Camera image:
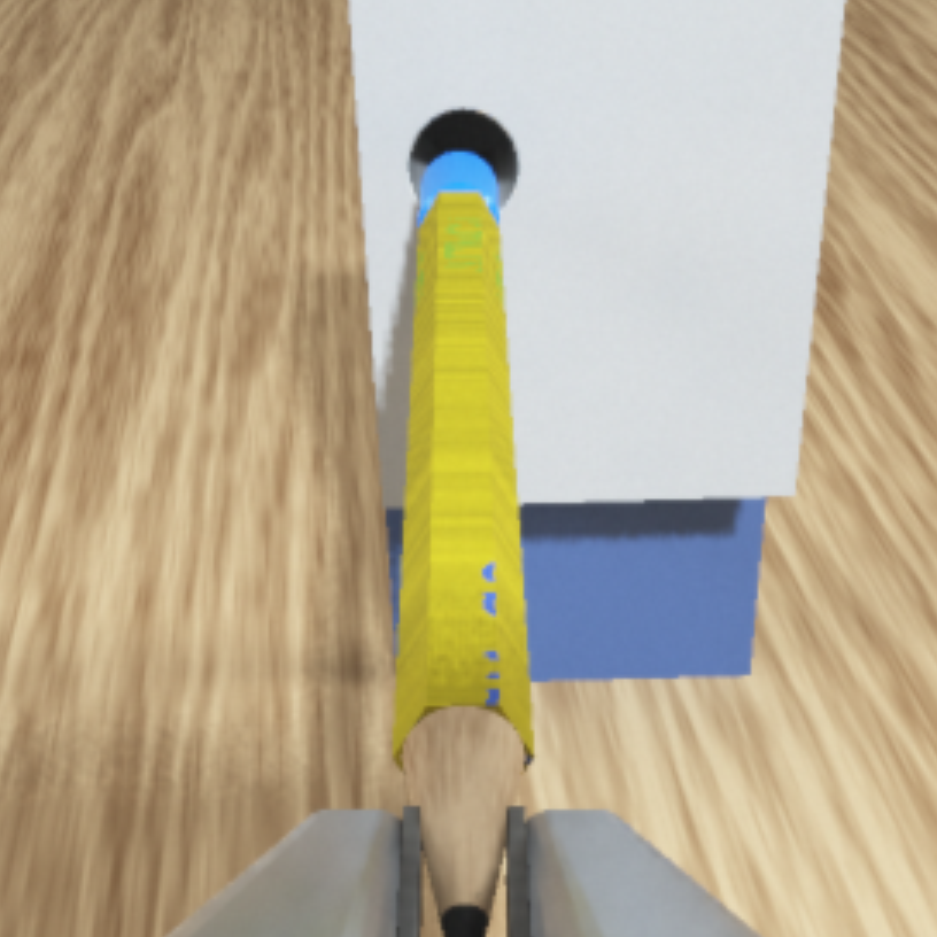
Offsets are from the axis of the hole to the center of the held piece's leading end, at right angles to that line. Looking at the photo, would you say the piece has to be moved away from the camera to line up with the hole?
No
